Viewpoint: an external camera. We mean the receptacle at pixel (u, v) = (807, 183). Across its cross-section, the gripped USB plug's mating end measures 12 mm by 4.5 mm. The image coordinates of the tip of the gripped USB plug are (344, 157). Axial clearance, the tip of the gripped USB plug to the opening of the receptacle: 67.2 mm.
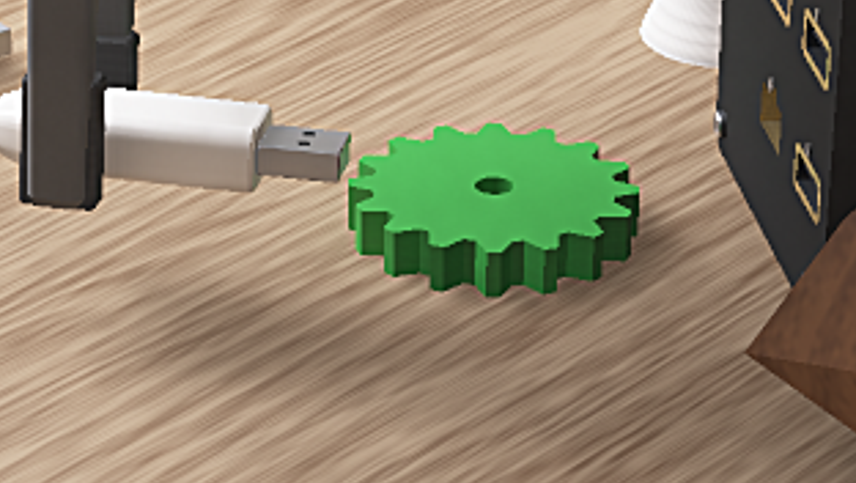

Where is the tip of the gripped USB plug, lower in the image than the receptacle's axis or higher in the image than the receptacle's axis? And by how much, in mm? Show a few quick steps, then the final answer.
Tip at (344, 157), receptacle at (807, 183)
Gap along the axis ≈ 67.2 mm
Pushed straight in, it lands at (793, 132)
Its miss has a component of 52.0 px toward the top of the picture
Scale that way ≈ 6.83 px/mm
Offset = 52.0 / 6.83 = 7.6 mm
=> Higher, 7.6 mm
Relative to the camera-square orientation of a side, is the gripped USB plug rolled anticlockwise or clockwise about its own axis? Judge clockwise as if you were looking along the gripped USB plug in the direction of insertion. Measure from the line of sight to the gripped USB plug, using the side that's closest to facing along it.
Clockwise
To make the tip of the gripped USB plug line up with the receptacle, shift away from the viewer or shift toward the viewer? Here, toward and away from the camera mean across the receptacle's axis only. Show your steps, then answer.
Tip at (344, 157), receptacle at (807, 183)
Gap along the axis ≈ 67.2 mm
Pushed straight in, it lands at (793, 132)
Its miss has a component of 11.2 px away from the viewer
Scale that way ≈ 1.67 px/mm
Offset = 11.2 / 1.67 = 6.7 mm
=> Toward
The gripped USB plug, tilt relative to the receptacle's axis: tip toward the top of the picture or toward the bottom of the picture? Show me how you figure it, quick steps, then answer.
Tip at (344, 157)
30 mm back along its center line: (139, 136)
If it were straight, that would be at (137, 169)
The difference has a component of 33.8 px toward the top of the picture
At about 7.01 px/mm, that's 33.8 / 7.01 = 4.8 mm
Its tail end leans asin(4.8 / 30) = 9° that way, so its tip points toward the bottom of the picture
=> Down
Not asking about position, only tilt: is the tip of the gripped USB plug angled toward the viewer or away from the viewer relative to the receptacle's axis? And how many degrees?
Toward, 14°
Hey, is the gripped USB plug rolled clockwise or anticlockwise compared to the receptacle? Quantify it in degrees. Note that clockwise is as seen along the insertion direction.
Anticlockwise, 10°
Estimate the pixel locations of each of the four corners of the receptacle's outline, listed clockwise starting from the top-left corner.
(798, 149), (819, 186), (816, 217), (796, 179)
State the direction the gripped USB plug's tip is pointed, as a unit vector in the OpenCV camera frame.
[0.99, 0.11, -0.02]
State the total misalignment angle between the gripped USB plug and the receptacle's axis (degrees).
17°
